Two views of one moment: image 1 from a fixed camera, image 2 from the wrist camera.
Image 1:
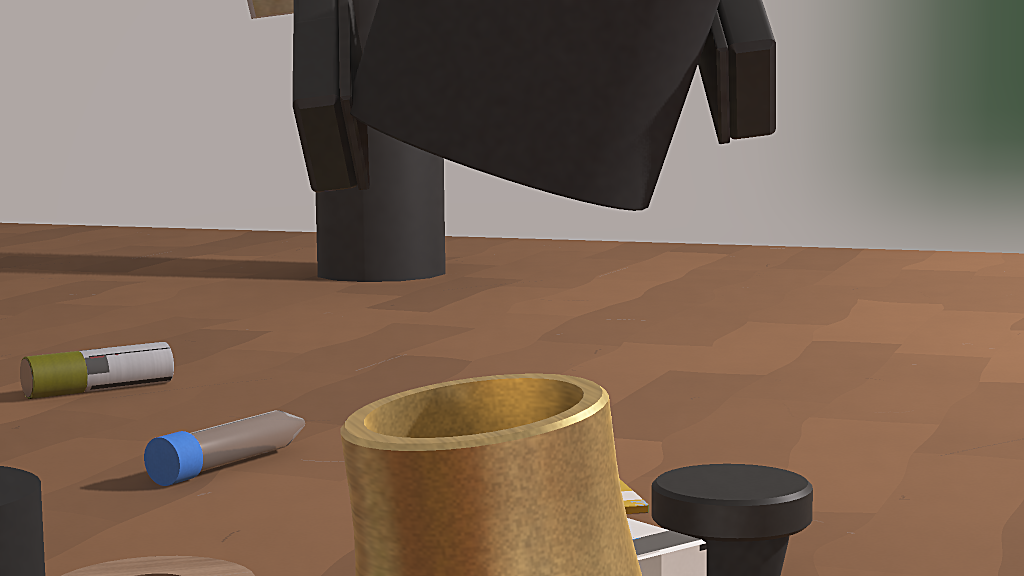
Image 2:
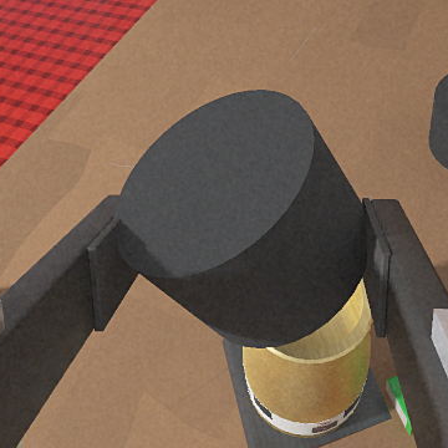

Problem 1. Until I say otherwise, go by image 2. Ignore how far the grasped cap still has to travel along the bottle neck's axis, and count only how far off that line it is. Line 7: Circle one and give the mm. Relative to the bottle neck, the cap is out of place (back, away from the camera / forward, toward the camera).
Forward, toward the camera, 7 mm
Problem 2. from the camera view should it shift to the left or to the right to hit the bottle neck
to the right
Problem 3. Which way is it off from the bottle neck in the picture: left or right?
Left
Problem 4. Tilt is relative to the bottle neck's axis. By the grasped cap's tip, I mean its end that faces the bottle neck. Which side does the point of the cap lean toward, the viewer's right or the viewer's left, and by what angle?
The viewer's right, 25.4°
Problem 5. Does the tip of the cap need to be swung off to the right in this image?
No.
